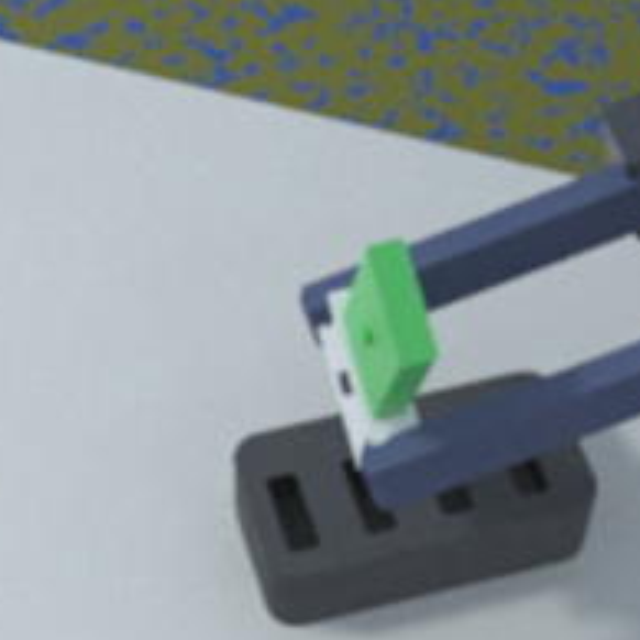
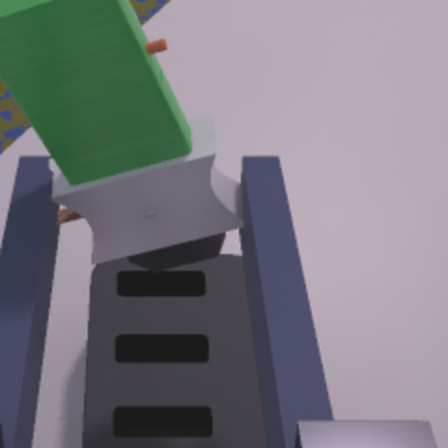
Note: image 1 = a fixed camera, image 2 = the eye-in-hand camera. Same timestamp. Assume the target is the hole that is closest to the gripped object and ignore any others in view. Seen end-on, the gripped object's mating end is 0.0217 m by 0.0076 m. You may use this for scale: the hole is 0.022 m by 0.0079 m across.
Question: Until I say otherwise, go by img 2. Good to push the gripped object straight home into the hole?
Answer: No. Swing the gripped object's tail end 20.9° right, pivoting on its lower end. Move the gripped object 4.5 mm left and 3.2 mm closer to the camera. Then slide it straight in.
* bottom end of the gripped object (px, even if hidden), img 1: [355, 403]
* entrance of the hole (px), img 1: [368, 493]
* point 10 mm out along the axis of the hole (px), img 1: [370, 470]
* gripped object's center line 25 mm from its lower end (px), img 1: [369, 371]
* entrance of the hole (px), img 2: [161, 348]
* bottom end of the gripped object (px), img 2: [185, 255]
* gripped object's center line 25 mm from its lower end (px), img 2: [142, 179]
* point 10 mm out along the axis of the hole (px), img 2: [162, 324]
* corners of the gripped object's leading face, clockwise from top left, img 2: [151, 253], [219, 236], [220, 256], [151, 273]
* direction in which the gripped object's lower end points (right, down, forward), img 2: [0.36, 0.63, 0.69]
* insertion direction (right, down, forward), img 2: [0.00, 0.67, 0.74]
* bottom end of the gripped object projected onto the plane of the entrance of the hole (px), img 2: [181, 337]
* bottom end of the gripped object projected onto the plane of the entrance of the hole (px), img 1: [351, 481]
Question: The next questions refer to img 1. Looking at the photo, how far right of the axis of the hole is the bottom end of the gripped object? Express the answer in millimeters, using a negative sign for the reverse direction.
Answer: -4.4
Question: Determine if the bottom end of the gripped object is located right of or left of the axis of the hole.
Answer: left
